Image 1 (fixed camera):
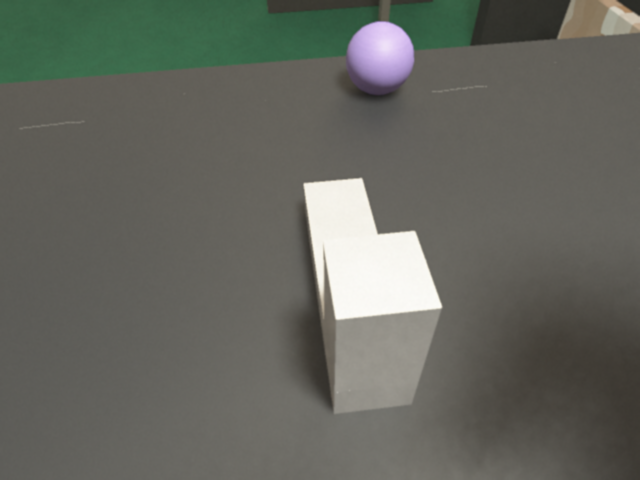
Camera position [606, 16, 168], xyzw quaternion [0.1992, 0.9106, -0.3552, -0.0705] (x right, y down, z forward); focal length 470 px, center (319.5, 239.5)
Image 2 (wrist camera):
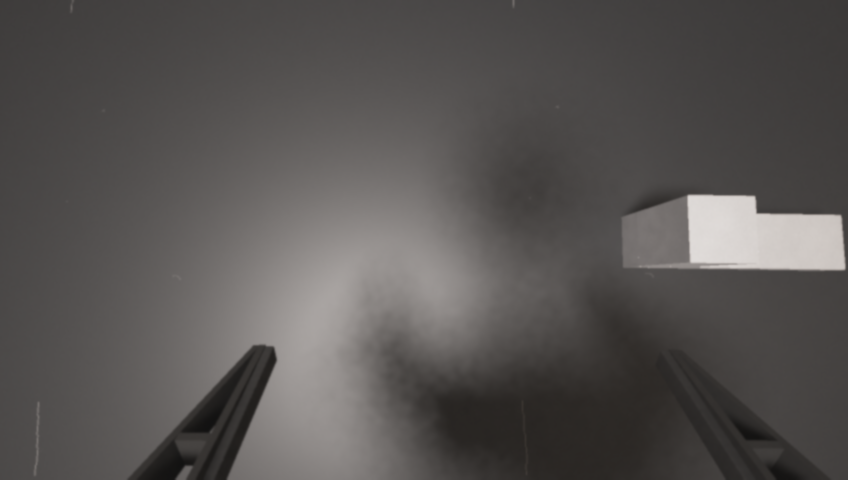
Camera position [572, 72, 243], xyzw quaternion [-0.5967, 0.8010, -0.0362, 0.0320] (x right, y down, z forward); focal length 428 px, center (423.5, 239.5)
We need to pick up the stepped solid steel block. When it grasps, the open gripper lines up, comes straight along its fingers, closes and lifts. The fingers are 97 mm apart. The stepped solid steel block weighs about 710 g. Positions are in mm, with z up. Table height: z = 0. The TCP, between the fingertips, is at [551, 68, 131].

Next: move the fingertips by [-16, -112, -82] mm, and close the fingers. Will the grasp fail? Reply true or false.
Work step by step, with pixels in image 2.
Open fingertips: [591, 283] and [810, 285]
Their height above the table: 49 mm
Way in: clear.
Between the pads: nothing. They close 9 mm to the side of it.
Answer: true

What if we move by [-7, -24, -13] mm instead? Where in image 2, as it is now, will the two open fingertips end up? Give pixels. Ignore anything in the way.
[378, 346] and [719, 350]

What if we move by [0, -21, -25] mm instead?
[369, 319] and [678, 322]
